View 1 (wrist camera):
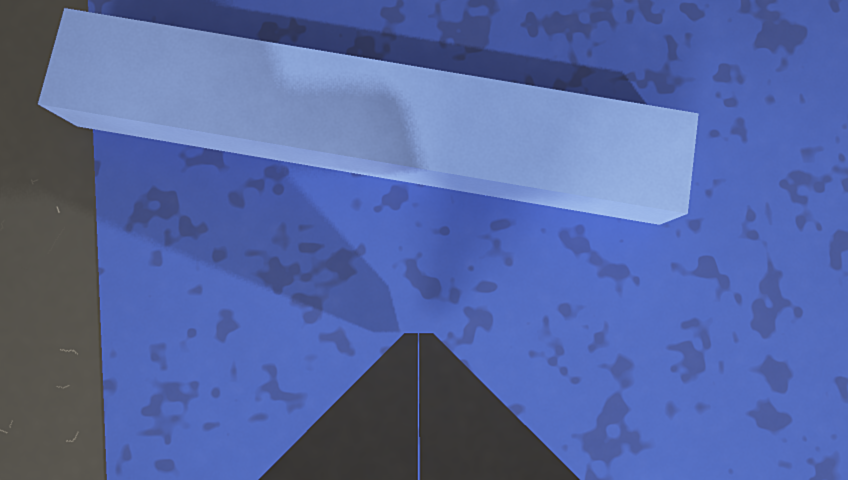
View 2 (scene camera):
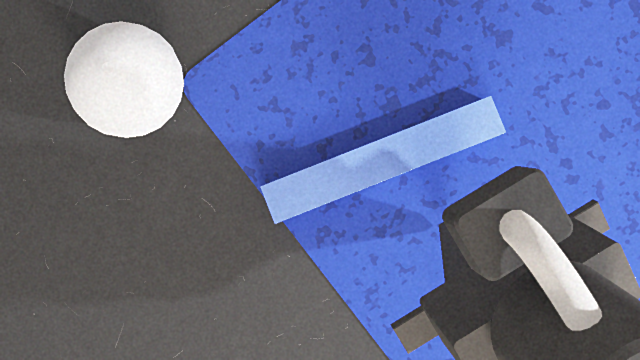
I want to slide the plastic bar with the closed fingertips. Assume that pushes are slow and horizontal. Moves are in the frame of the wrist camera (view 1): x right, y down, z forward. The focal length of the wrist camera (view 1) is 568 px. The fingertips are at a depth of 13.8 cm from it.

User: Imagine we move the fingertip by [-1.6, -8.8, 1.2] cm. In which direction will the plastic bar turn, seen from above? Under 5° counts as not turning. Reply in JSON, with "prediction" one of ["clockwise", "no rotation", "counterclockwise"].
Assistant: {"prediction": "counterclockwise"}

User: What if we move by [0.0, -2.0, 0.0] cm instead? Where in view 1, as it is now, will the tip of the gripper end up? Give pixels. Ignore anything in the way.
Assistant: [418, 268]

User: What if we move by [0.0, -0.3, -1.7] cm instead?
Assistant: [417, 348]
